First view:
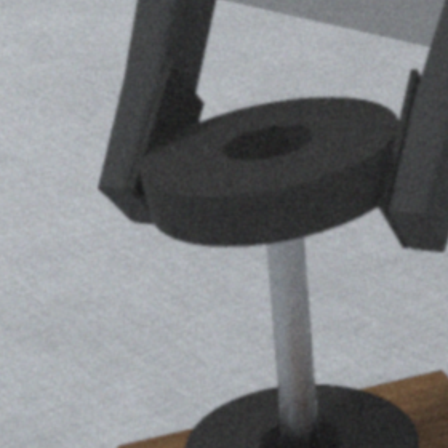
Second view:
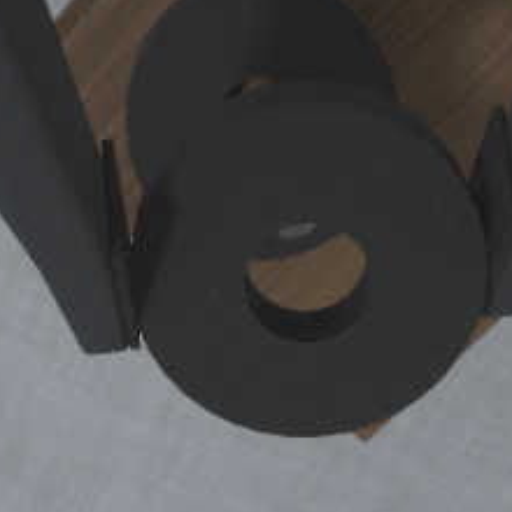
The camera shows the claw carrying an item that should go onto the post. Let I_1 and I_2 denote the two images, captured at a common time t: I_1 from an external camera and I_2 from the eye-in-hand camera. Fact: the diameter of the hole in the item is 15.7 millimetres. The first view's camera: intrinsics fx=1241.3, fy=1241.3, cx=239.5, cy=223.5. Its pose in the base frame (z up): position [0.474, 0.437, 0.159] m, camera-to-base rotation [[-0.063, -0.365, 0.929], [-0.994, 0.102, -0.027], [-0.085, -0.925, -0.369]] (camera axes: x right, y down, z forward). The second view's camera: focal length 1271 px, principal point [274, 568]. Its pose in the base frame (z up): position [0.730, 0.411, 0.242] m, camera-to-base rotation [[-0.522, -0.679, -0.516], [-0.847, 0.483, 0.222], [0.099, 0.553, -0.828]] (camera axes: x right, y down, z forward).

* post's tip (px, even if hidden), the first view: [284, 232]
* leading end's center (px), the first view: [277, 190]
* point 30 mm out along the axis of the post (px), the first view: [271, 64]
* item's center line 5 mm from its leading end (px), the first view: [272, 163]
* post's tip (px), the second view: [292, 213]
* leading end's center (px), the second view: [305, 254]
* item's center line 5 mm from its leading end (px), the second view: [306, 271]
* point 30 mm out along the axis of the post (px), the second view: [322, 298]
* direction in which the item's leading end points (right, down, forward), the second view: [-0.01, -0.61, 0.79]
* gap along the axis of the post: 8.7 mm
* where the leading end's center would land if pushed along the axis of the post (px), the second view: [297, 232]
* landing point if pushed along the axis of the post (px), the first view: [281, 238]
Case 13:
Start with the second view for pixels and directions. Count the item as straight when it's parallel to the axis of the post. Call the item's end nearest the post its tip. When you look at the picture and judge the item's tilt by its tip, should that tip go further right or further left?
The tip should go further left.
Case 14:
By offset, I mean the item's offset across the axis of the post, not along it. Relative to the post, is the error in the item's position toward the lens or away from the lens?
Away from the lens
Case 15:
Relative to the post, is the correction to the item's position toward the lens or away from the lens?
Toward the lens
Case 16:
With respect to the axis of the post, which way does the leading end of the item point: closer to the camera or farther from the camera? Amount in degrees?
closer, 2 deg
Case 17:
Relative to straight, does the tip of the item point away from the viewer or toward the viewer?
toward
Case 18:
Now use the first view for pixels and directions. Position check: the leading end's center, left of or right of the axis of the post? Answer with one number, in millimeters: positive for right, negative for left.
-0.6
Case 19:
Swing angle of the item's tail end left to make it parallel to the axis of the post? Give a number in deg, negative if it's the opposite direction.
-6
